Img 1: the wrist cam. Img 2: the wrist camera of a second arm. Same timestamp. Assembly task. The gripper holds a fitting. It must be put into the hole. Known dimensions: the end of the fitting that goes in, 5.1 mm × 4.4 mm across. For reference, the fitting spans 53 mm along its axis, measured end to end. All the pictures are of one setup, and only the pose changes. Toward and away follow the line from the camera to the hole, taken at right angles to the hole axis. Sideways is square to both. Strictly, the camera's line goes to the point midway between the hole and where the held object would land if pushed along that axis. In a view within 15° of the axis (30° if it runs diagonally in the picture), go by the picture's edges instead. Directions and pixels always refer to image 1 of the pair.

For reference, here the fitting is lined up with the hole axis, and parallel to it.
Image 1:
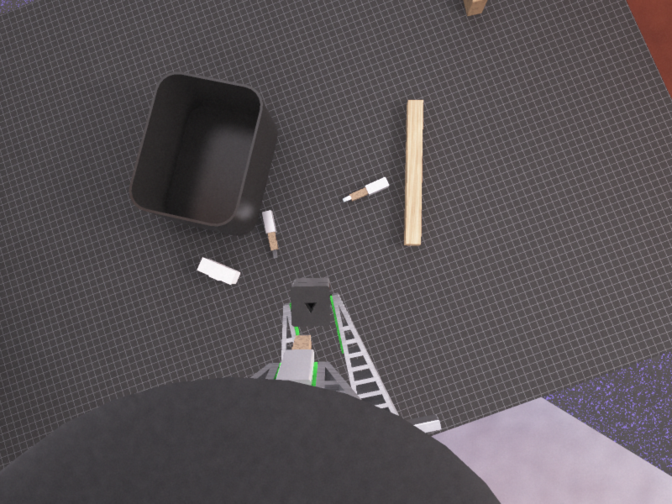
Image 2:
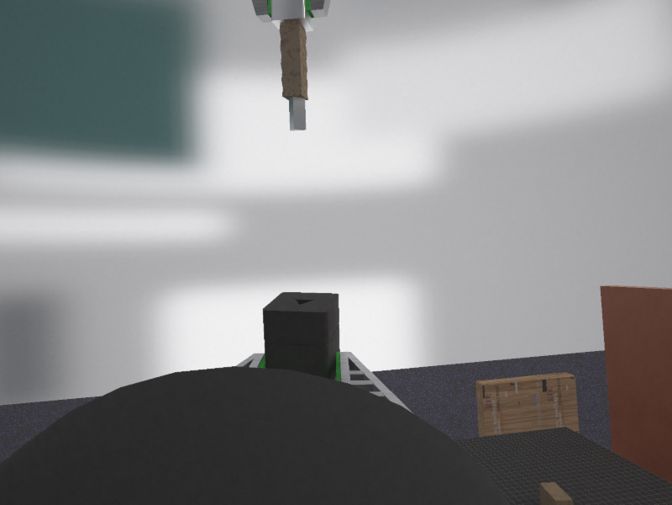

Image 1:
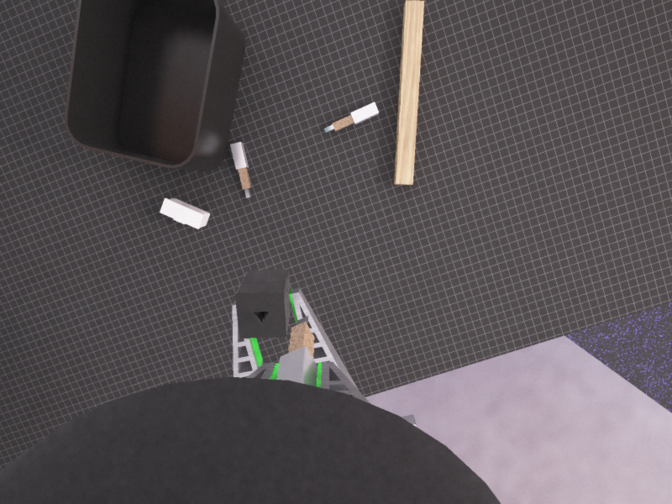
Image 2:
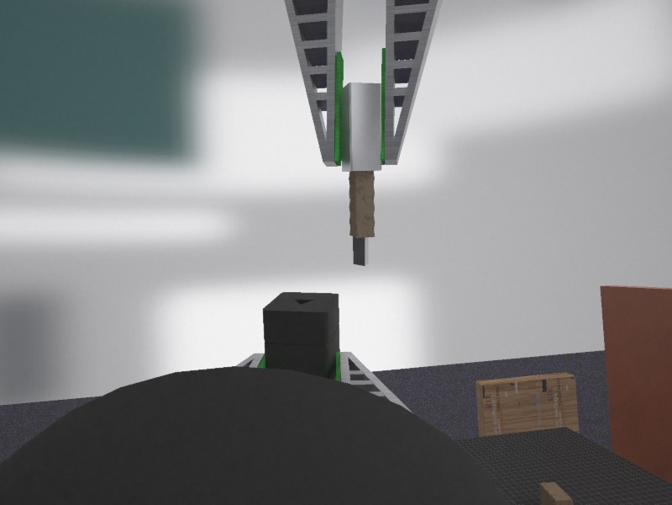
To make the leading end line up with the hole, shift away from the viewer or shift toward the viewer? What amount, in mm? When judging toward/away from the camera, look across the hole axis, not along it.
7.8 mm away

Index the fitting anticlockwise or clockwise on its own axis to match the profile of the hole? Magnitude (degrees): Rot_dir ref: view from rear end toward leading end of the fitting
24.1° clockwise

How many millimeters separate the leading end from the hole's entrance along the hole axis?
11.5 mm

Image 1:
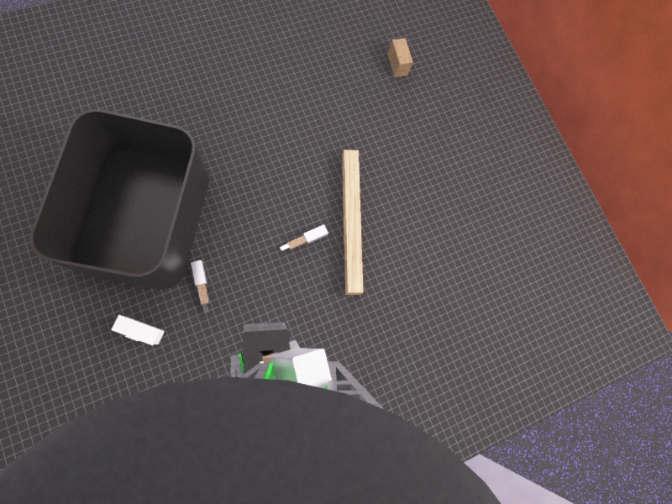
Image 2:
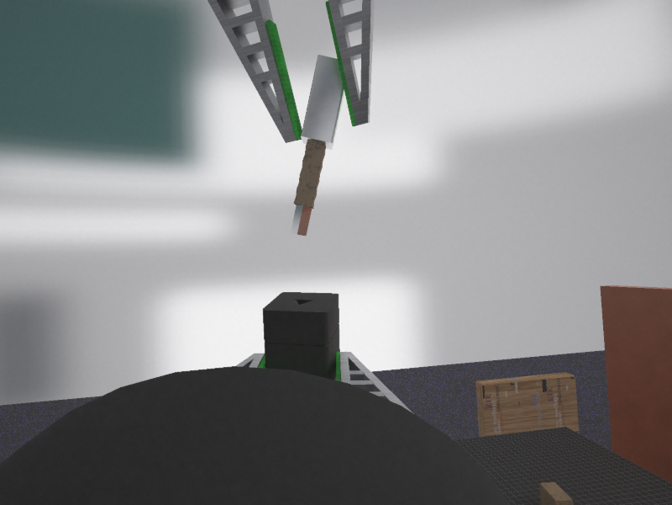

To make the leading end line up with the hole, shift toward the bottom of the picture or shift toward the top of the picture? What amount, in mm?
0.8 mm down

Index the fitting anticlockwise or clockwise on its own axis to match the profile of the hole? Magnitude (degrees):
10.1° clockwise

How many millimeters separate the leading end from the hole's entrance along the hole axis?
21.3 mm

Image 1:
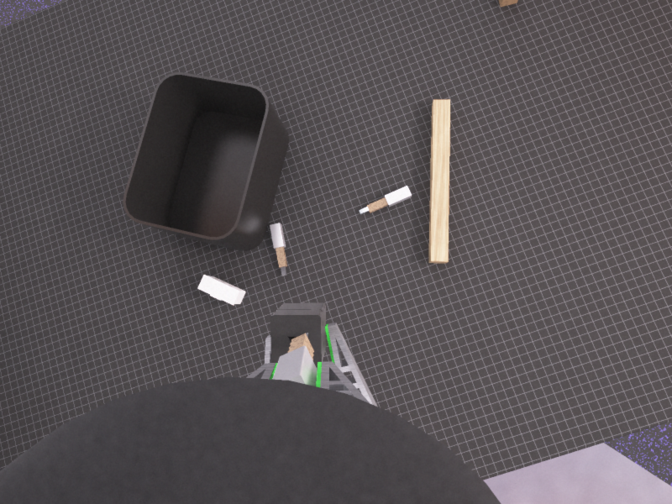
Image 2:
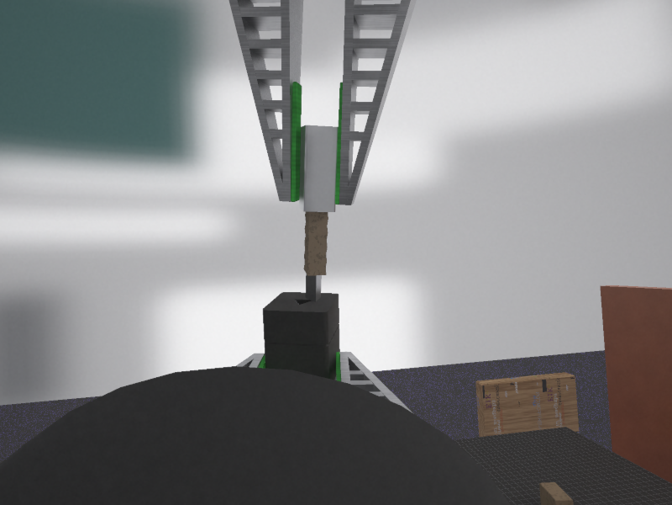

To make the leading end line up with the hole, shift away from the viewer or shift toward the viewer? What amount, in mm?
2.8 mm away

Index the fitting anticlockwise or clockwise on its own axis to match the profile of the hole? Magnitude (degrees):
23.3° clockwise

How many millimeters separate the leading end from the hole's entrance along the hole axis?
0.3 mm

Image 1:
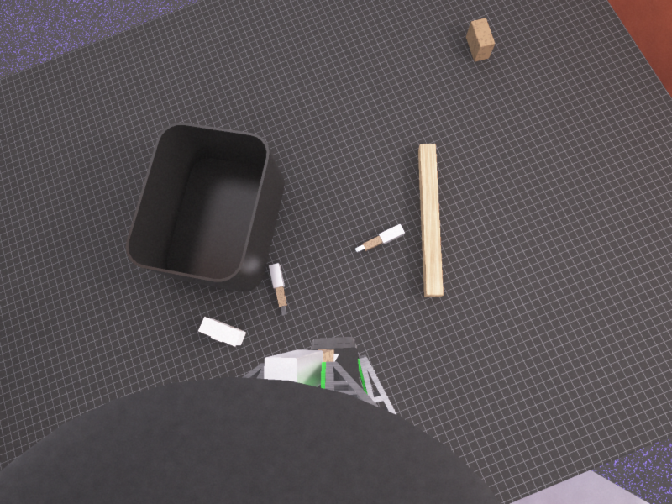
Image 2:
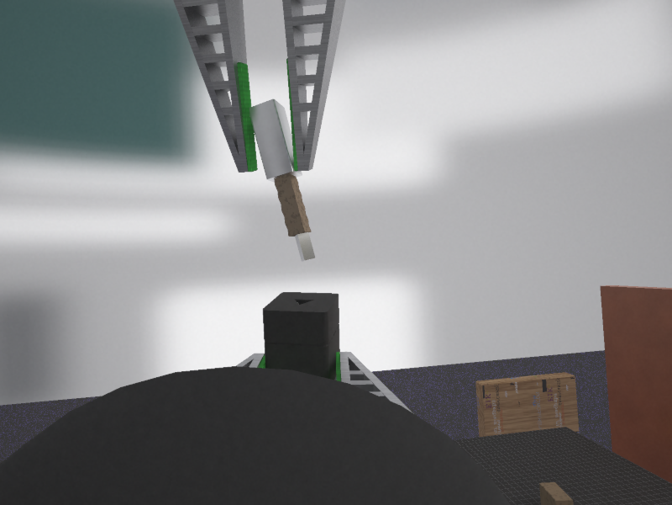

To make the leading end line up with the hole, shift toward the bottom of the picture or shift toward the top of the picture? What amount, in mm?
9.4 mm down

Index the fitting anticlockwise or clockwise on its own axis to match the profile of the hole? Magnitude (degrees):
1.7° anticlockwise

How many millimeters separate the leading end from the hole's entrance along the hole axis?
11.5 mm
